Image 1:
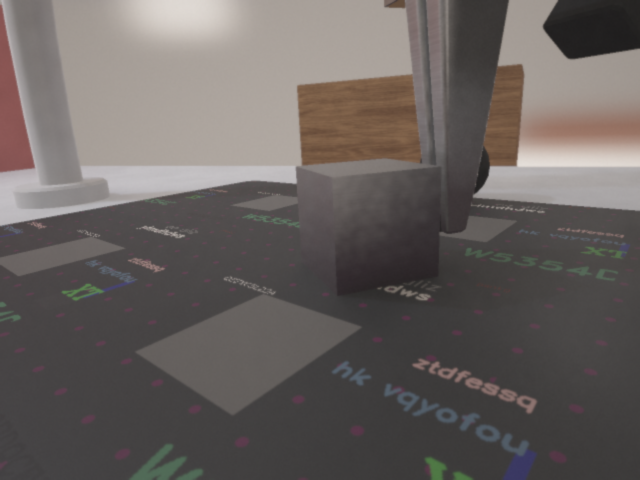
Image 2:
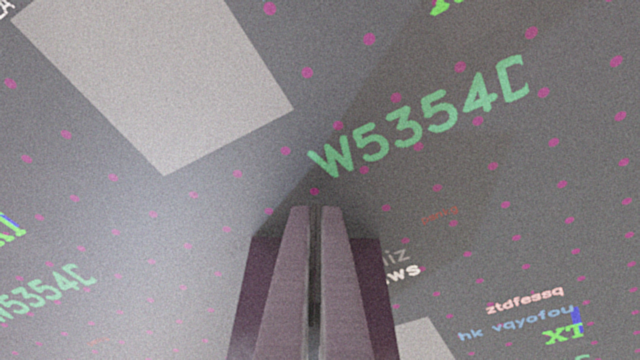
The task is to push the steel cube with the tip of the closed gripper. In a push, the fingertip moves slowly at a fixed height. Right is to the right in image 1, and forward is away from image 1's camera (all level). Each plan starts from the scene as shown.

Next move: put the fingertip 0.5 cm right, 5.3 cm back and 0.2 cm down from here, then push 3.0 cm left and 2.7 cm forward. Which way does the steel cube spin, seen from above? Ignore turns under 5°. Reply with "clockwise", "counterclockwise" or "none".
counterclockwise

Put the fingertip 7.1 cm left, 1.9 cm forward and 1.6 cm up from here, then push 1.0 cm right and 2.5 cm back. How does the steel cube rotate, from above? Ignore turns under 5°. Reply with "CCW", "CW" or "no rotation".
CCW

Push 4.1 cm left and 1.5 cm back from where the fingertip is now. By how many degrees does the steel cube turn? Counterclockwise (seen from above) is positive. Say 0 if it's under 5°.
0
